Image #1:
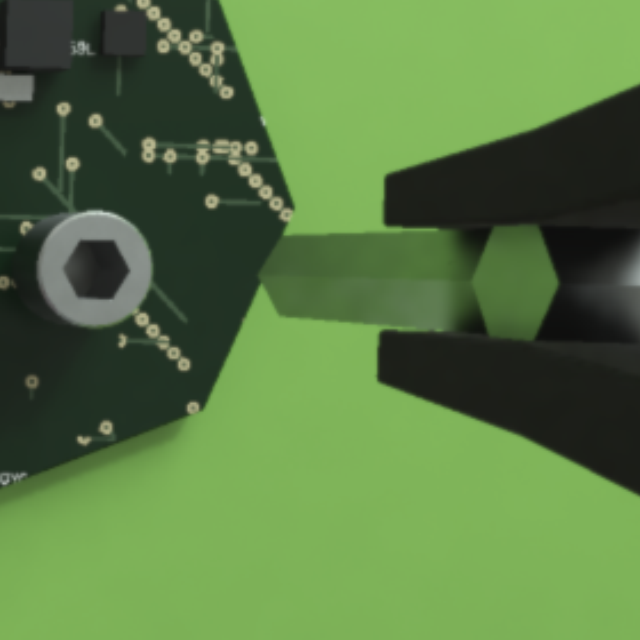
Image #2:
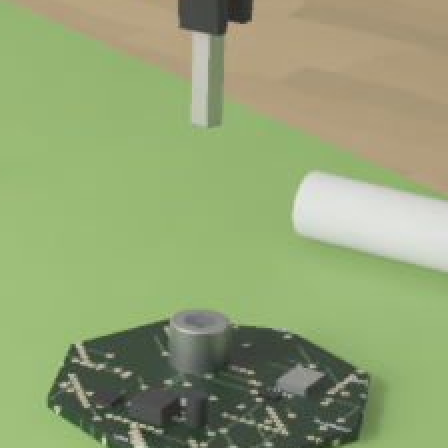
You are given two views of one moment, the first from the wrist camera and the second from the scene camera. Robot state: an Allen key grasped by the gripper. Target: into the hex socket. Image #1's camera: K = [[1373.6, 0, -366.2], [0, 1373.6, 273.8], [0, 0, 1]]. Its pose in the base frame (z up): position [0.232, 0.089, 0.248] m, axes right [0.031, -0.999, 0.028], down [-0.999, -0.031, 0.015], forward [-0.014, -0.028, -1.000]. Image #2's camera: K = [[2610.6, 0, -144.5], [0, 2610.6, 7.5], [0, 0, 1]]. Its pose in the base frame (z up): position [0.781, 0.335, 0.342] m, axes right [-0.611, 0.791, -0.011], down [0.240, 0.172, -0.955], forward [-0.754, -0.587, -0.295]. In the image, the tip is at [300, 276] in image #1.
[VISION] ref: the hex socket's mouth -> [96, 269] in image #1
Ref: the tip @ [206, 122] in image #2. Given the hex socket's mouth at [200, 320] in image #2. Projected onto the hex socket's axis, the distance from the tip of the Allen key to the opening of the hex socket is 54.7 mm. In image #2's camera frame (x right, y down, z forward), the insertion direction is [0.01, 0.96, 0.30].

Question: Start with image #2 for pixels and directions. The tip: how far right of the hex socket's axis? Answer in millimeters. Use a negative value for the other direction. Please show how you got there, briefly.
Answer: Tip at [206, 122], hex socket at [200, 320]
Gap along the axis ≈ 54.7 mm
Pushed straight in, it lands at [200, 320]
Its miss has a component of 0.0 px right
Scale that way ≈ 3.86 px/mm
Offset = 0.0 / 3.86 = 0.0 mm
Final answer: 0.0
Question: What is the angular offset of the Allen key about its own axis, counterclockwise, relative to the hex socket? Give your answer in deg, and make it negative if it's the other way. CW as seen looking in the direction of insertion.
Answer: 0
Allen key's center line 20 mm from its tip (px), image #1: [425, 280]
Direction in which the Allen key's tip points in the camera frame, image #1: [-0.03, -0.01, 1.00]
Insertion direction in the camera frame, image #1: [-0.03, -0.02, 1.00]
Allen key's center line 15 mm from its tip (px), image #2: [208, 67]
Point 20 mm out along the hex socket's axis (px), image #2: [202, 249]
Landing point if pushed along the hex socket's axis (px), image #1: [96, 269]
